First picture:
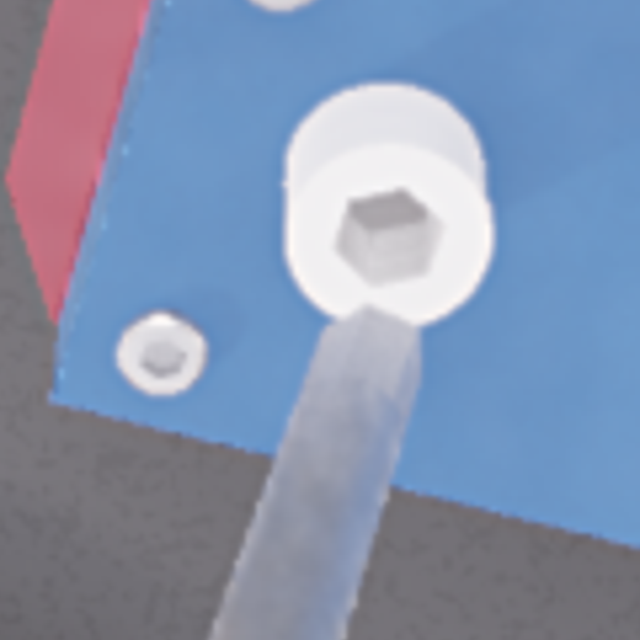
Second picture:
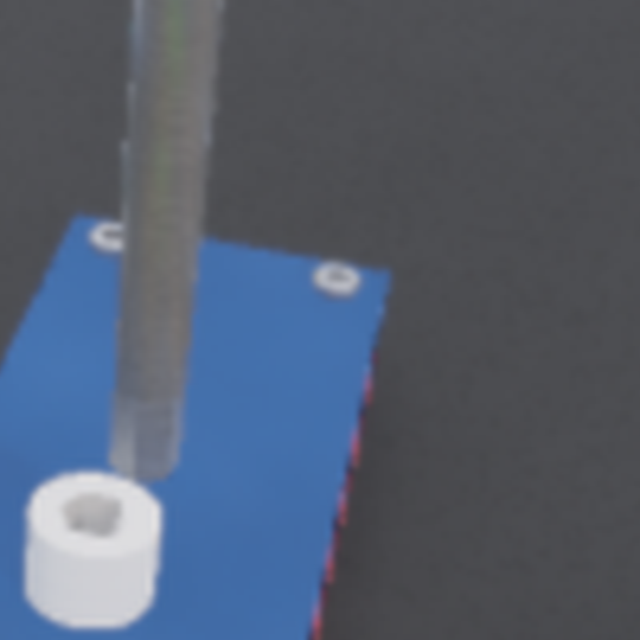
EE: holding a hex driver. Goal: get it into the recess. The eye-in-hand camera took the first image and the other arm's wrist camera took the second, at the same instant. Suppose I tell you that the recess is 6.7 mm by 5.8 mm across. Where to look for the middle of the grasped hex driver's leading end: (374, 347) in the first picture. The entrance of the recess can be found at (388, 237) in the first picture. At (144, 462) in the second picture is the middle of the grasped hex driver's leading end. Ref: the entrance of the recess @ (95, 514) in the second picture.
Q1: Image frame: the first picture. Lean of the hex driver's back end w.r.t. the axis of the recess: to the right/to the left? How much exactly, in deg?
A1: 9 degrees left

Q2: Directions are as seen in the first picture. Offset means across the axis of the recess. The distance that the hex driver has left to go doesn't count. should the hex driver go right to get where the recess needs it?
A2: yes

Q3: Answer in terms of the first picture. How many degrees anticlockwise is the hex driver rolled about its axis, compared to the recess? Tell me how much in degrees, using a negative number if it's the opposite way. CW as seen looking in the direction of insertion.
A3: 23

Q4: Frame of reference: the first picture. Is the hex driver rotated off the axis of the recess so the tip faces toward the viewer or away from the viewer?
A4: Away

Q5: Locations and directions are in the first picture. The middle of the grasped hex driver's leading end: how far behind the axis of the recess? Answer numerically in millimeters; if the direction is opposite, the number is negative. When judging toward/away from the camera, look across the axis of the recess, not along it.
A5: 3

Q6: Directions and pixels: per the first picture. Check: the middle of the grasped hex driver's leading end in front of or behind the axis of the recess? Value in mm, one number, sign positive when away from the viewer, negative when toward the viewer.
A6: 3
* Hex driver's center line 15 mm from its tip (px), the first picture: (333, 470)
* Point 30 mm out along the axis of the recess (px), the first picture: (407, 512)
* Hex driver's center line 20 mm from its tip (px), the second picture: (157, 282)
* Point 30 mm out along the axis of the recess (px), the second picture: (126, 208)
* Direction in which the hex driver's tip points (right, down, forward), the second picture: [-0.02, 0.67, 0.75]
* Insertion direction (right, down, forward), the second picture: [-0.07, 0.78, 0.62]
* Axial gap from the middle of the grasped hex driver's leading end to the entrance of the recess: 6 mm
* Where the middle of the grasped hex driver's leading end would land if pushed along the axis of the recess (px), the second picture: (137, 522)
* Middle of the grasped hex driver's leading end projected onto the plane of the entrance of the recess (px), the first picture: (371, 293)

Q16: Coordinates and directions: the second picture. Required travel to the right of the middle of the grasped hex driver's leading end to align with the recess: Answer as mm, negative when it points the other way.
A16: -4

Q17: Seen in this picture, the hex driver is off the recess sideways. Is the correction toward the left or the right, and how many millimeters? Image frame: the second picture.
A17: Toward the left, 4 mm
